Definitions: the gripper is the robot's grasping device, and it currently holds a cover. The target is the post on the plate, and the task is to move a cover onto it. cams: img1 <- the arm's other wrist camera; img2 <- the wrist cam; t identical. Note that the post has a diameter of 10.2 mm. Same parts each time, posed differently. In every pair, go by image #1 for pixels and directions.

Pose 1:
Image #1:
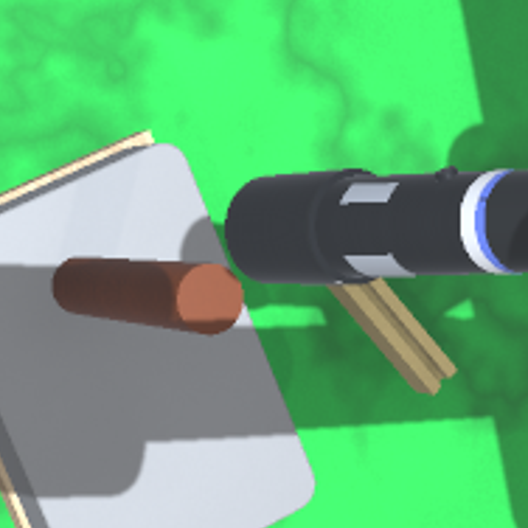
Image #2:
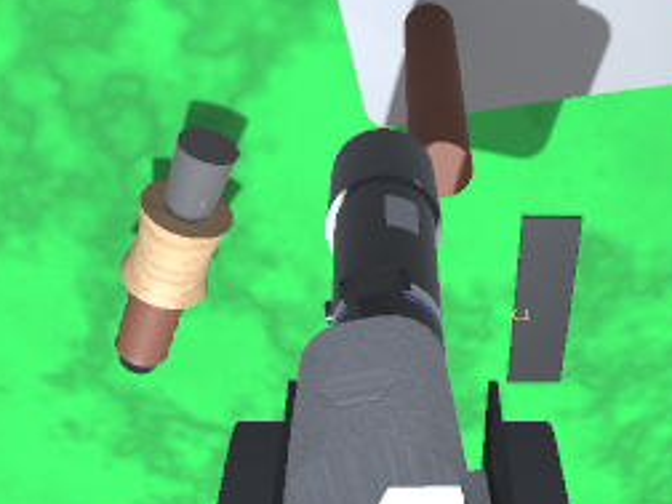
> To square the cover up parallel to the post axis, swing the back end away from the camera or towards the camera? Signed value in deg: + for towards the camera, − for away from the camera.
10
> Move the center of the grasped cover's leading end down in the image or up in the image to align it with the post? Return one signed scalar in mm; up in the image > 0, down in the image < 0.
-10.0
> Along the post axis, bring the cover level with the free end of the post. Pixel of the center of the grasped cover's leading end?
(234, 229)
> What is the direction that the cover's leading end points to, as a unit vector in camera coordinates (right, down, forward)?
[-0.48, 0.01, 0.88]

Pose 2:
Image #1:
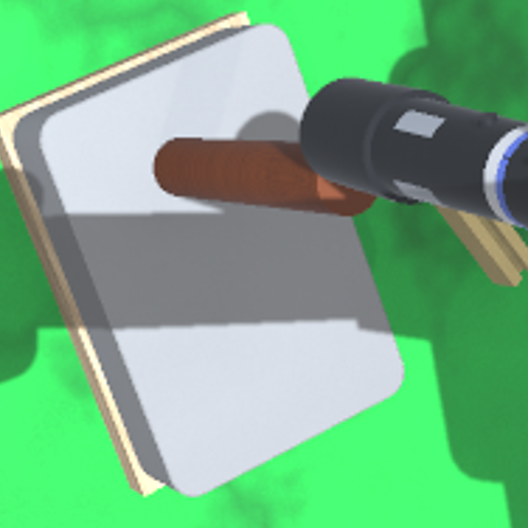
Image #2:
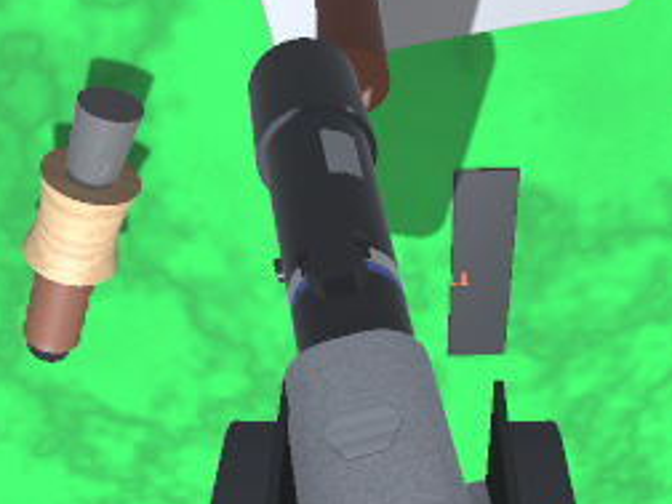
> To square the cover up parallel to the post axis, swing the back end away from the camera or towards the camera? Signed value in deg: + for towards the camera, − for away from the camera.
-1
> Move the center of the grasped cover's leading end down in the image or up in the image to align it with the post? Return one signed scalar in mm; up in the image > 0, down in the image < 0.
-6.8
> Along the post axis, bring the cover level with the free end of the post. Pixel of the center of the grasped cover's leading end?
(343, 130)
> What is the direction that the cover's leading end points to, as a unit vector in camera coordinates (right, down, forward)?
[-0.31, -0.18, 0.93]

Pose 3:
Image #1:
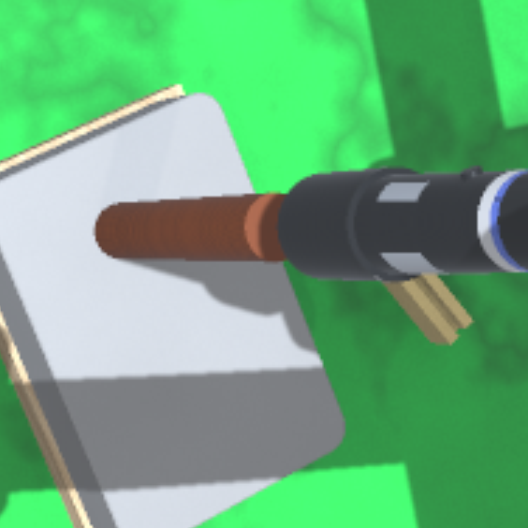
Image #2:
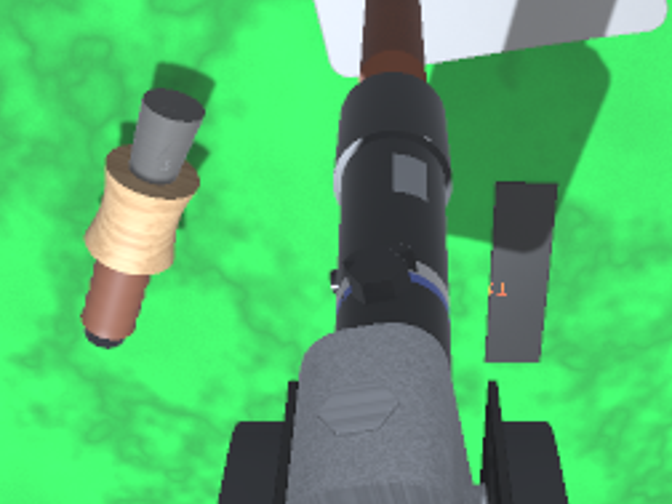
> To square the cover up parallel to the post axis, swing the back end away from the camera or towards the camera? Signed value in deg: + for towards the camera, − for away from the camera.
0
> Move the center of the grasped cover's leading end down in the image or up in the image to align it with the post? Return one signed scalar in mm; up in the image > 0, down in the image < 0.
0.0
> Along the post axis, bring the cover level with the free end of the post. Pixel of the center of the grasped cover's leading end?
(276, 227)
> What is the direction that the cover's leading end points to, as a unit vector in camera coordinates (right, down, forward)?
[-0.36, 0.00, 0.93]

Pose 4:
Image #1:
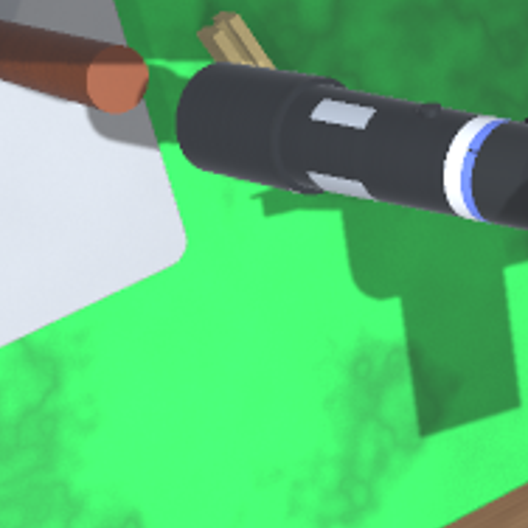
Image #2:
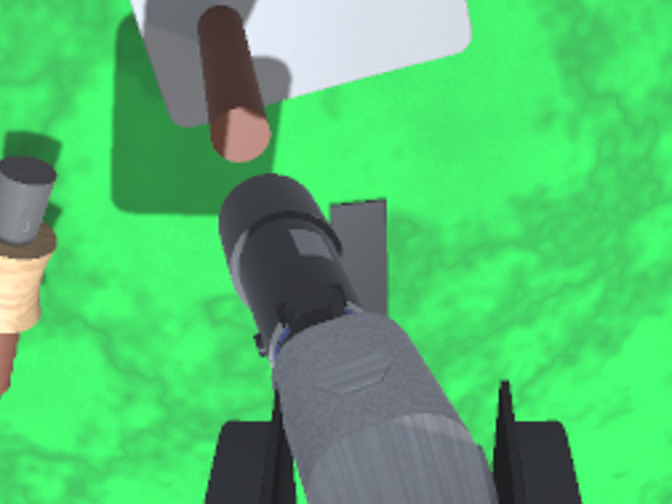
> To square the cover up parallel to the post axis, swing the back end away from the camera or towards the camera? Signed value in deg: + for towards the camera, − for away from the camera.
12
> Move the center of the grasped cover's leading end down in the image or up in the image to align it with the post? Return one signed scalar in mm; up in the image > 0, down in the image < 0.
1.5
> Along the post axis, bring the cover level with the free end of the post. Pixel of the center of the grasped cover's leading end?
(118, 90)
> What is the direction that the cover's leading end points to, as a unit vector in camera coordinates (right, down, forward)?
[-0.58, -0.19, 0.79]
